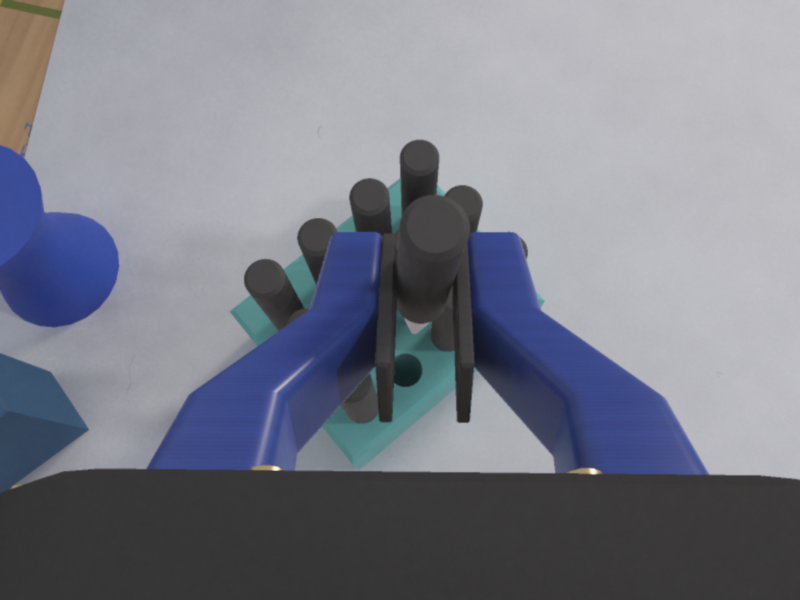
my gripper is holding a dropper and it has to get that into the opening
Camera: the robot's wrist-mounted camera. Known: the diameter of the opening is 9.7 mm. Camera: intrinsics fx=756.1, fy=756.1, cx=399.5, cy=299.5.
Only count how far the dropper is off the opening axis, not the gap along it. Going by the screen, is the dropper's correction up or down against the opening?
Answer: The correction is down on the screen.

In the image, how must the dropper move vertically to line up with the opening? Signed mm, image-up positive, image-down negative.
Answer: -2.6 mm

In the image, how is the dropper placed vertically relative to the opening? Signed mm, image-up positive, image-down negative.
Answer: +2.6 mm

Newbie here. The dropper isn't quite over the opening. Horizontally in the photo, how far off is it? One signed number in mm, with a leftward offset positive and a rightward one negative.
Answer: -2.5 mm

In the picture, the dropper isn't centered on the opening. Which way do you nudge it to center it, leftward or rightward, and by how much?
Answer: Leftward, 2.5 mm

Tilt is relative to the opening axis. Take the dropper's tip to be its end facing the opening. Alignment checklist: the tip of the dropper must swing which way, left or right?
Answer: right

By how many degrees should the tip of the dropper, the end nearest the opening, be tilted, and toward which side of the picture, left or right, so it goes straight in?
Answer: 2° to the right

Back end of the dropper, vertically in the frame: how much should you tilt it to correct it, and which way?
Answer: 2°, up

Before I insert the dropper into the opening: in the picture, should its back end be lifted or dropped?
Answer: Lifted

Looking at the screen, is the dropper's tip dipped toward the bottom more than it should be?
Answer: No
